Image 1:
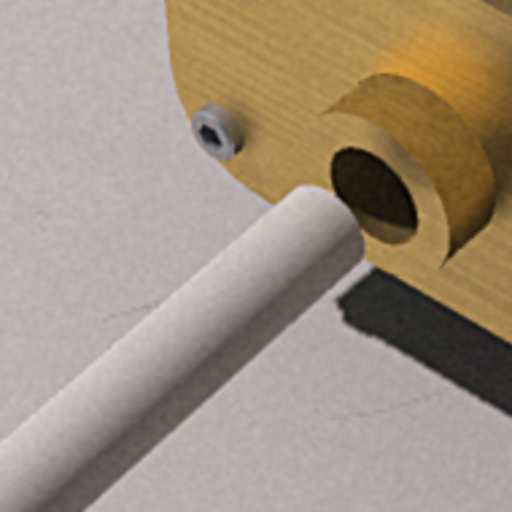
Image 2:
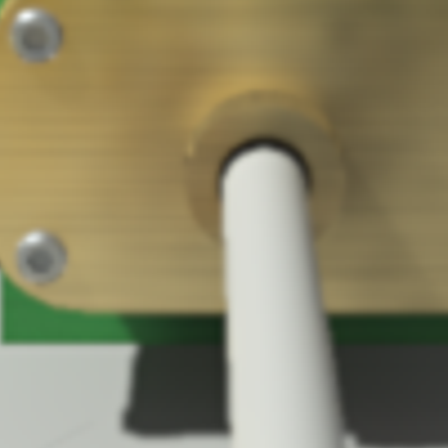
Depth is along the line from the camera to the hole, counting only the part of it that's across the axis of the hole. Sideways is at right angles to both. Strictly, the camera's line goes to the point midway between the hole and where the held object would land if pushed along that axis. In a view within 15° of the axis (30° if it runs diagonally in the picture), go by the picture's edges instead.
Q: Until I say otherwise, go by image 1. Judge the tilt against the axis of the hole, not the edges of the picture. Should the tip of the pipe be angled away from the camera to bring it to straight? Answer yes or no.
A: no
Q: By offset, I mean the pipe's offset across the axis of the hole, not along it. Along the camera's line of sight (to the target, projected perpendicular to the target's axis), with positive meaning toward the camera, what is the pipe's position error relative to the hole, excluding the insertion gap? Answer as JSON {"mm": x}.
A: {"mm": 0.8}
